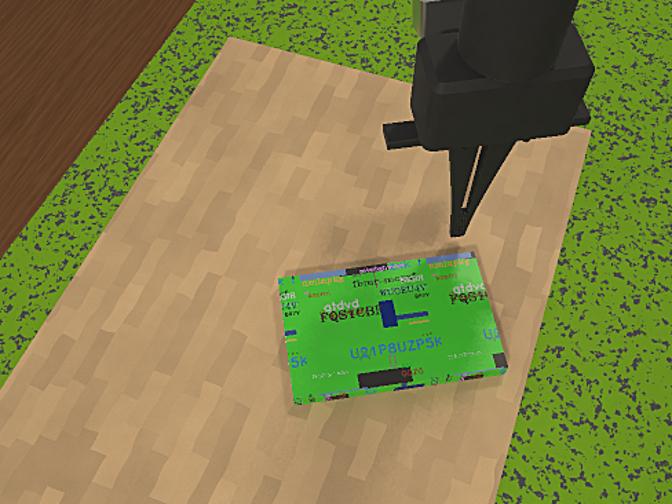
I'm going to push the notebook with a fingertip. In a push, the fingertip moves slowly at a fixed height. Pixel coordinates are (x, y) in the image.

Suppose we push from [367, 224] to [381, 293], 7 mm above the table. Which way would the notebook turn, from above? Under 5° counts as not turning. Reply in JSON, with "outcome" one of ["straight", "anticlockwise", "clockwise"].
{"outcome": "straight"}
